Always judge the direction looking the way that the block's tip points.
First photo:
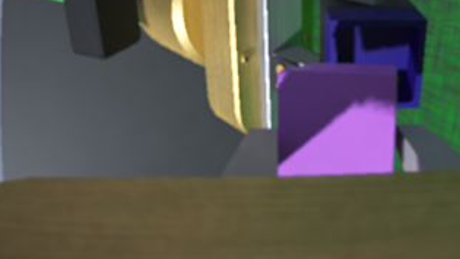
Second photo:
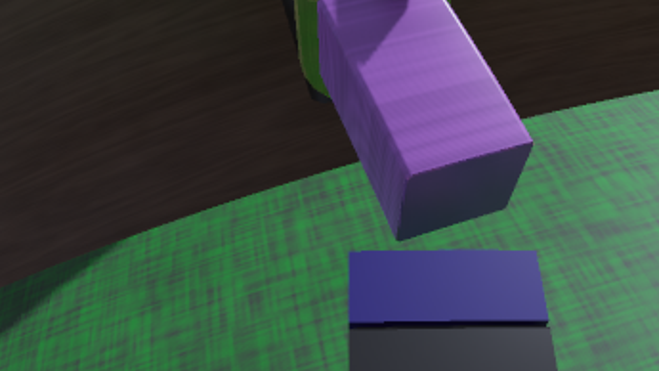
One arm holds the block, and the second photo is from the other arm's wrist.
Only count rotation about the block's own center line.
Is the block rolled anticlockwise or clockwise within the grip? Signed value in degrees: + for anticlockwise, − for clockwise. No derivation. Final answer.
-2
